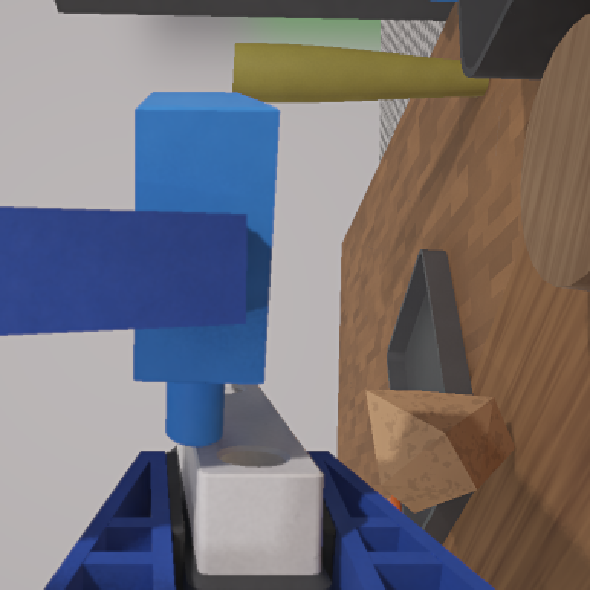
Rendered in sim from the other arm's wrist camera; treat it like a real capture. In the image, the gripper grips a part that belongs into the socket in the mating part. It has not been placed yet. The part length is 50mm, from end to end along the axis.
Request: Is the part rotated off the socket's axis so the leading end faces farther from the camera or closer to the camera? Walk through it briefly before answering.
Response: If it were straight, the part would be seen about 79° from end-on
It's seen about 68° from end-on
Its tail end leans 79 - 68 = 11° closer to the camera, so its leading end points farther from the camera
=> Farther
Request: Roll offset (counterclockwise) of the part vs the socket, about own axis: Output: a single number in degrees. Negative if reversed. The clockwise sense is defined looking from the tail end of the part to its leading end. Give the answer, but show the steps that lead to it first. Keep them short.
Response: Across its leading end, its midline runs from (167, 378) to (214, 379)
Matched to the socket, that would run from (167, 378) to (214, 378)
So it's rolled about 2° clockwise
=> -2
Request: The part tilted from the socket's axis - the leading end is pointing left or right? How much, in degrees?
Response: Left, 1°
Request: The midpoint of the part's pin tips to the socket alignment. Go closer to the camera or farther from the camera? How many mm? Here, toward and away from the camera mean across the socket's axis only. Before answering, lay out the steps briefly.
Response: Leading end at (191, 378), socket at (234, 416)
Gap along the axis ≈ 5.3 mm
Pushed straight in, it lands at (190, 407)
Its miss has a component of 7.8 px farther from the camera
Scale that way ≈ 1.33 px/mm
Offset = 7.8 / 1.33 = 5.9 mm
=> Closer, 5.9 mm
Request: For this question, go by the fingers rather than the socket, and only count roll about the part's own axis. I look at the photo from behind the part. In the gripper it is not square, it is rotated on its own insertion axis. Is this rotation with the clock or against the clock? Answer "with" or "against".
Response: with
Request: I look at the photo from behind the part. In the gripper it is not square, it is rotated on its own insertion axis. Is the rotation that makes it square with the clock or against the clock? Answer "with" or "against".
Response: against
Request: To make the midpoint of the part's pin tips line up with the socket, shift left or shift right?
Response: Right
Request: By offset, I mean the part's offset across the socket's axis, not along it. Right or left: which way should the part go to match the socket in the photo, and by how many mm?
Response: Right, 7.7 mm
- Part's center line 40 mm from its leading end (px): (197, 157)
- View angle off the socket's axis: 76°
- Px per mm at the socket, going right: 5.7
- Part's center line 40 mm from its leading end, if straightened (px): (192, 156)
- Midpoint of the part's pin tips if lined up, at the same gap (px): (234, 386)
